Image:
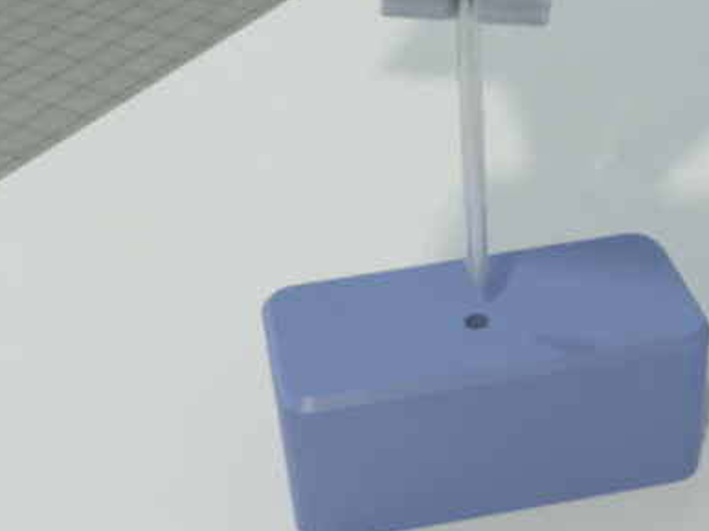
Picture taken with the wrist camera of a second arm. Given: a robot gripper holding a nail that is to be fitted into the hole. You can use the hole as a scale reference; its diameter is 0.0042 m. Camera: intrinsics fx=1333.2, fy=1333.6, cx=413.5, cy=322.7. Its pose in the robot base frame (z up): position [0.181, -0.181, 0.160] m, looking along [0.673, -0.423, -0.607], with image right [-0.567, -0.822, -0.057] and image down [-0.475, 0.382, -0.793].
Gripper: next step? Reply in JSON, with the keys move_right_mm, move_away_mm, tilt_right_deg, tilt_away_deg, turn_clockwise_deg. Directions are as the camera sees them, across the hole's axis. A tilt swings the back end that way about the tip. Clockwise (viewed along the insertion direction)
{"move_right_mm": -0.3, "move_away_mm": 0.1, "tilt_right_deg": 0, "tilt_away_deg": 0, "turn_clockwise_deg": 0}
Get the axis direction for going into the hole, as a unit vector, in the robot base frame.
[0.00, 0.00, -1.00]
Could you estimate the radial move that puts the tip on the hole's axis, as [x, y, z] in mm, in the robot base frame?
[0.2, 0.2, 0.0]
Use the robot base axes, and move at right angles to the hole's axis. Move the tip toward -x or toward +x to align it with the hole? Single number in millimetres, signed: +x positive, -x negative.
+0.2
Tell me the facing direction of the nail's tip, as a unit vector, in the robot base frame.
[0.00, 0.00, -1.00]
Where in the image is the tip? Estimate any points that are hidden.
[477, 290]
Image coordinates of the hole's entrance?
[476, 321]
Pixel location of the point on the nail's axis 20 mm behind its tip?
[473, 180]
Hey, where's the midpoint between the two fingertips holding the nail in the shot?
[464, 21]
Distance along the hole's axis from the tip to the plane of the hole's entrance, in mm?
6.3 mm
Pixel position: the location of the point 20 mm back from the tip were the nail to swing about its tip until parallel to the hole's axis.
[474, 180]
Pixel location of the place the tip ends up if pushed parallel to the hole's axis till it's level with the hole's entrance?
[478, 321]
